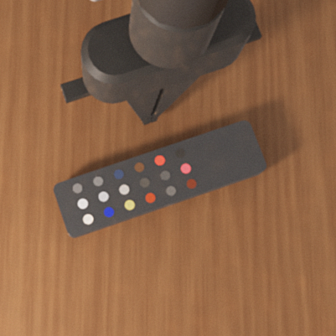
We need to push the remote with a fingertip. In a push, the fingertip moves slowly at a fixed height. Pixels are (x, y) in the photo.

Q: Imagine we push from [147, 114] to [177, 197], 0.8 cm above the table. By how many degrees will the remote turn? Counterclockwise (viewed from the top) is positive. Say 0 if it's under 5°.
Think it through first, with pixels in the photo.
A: In the photo, it goes mostly down.
The center of mass is at [159, 179].
The push's line passes right of the center of mass.
Pushing down, right of the center of mass, turns it clockwise.
Answer: -23
